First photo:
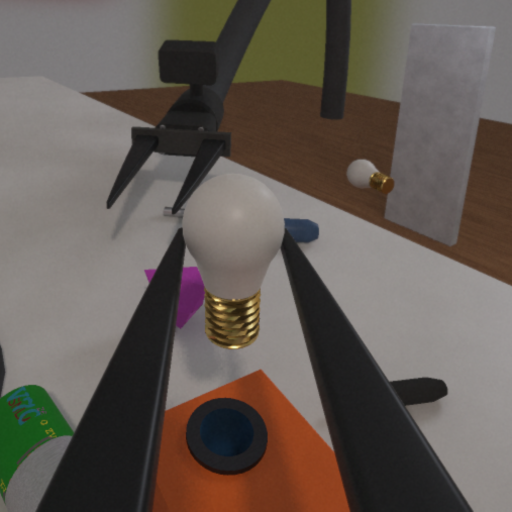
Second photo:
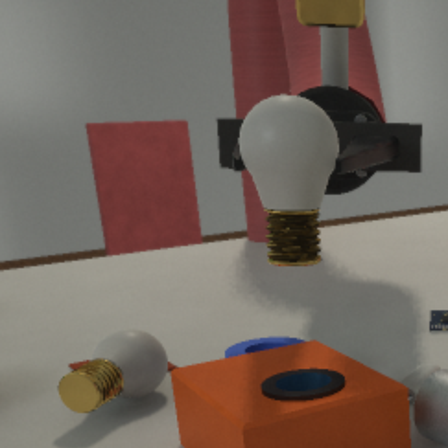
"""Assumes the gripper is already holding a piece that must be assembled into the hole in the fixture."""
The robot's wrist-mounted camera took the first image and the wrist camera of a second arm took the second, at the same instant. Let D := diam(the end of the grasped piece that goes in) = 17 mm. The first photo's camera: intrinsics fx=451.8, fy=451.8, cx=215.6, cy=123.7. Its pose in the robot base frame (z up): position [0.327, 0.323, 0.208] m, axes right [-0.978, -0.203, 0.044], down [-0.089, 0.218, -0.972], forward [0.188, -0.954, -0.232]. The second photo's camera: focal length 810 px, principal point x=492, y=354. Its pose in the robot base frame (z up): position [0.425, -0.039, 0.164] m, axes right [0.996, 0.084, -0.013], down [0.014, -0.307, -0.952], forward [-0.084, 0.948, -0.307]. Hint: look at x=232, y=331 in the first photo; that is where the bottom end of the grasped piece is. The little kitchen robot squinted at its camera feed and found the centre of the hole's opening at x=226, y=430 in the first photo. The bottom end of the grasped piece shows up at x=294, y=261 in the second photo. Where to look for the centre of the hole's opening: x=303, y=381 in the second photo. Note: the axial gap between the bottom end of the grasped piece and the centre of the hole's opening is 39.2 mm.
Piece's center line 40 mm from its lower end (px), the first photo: x=233, y=209
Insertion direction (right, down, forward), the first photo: [-0.04, 0.97, 0.23]
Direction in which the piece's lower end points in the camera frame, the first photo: [0.00, 0.97, 0.24]
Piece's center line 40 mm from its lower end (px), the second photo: x=289, y=129
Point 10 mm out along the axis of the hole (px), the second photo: x=300, y=352
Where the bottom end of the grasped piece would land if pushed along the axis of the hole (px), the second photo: x=305, y=379
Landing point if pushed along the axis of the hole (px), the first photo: x=225, y=435
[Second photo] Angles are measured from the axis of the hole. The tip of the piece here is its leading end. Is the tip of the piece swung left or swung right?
It's swung left.
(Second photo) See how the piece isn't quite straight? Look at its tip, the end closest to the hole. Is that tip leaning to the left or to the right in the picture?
Left
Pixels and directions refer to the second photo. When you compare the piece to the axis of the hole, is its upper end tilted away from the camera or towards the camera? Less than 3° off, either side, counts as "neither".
neither
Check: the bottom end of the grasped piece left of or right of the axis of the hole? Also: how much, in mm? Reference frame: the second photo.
Right, 0.6 mm
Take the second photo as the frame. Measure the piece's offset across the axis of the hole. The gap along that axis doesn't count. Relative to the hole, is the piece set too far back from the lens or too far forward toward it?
Too far back from the lens, 1.7 mm.
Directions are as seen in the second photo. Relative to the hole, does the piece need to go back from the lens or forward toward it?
Forward toward the lens, 1.7 mm.
